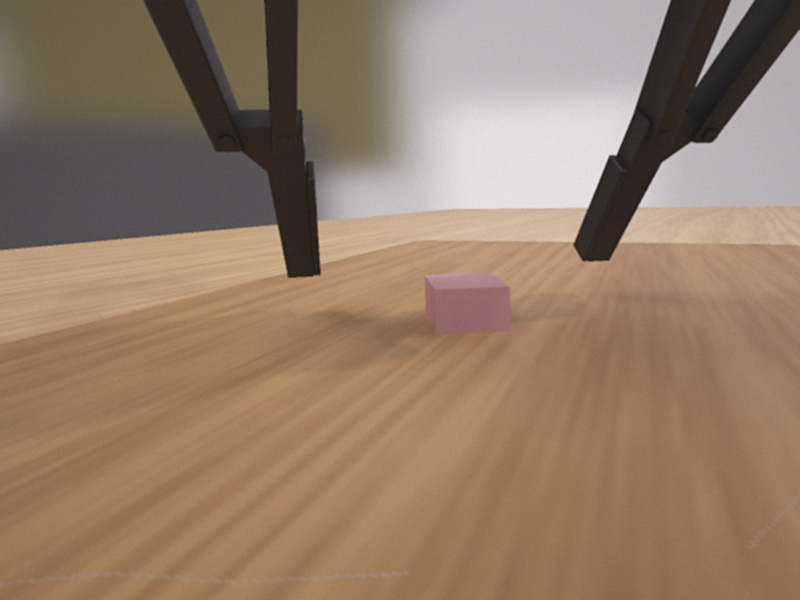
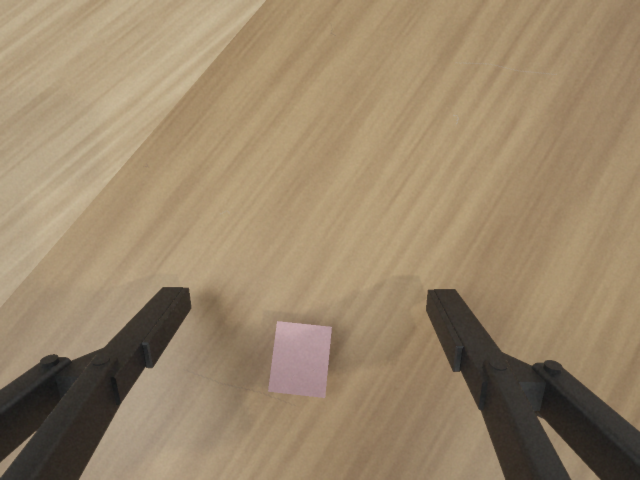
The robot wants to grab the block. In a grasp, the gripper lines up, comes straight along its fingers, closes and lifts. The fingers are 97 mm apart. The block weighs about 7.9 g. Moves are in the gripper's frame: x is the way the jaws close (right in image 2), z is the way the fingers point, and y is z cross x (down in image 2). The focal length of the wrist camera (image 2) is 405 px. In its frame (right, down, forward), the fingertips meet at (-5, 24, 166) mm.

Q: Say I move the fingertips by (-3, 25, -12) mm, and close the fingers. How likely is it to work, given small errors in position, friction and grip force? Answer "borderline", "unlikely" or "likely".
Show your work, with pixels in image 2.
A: Open fingertips: (181, 367) and (420, 370)
Their height above the table: 13 mm
Way in: clear.
The fingers overlap it by 5 mm from their tips.
Width at the pads: 22 mm
Once gripped, the pads press on it about 5° from head-on.
Weight: about 7.9 g
Center of mass: (301, 358)
The pads can hold that.
Answer: likely
